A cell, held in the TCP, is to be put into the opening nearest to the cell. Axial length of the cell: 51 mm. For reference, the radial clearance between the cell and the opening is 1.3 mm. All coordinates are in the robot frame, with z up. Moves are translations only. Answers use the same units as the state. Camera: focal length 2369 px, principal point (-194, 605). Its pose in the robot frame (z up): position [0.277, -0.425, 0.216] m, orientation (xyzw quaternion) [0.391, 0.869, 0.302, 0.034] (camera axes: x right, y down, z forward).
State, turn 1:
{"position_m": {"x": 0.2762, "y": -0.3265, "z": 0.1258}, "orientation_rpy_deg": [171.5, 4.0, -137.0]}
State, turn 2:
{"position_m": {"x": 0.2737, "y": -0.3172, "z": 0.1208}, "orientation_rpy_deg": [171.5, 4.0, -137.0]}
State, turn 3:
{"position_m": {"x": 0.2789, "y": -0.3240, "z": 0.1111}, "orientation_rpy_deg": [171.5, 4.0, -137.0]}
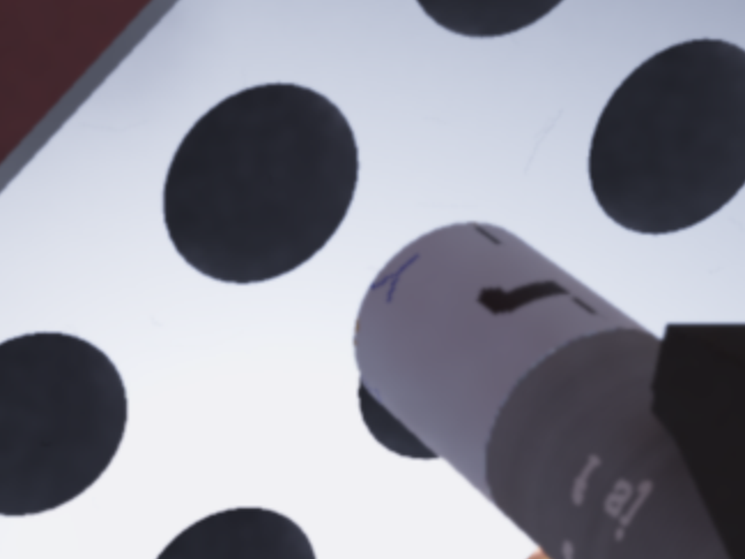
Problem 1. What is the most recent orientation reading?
[171.5, 4.0, -137.0]

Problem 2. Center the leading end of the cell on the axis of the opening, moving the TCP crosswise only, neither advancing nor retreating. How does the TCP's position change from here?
{"x": 0.0011, "y": 0.0006, "z": 0.0001}
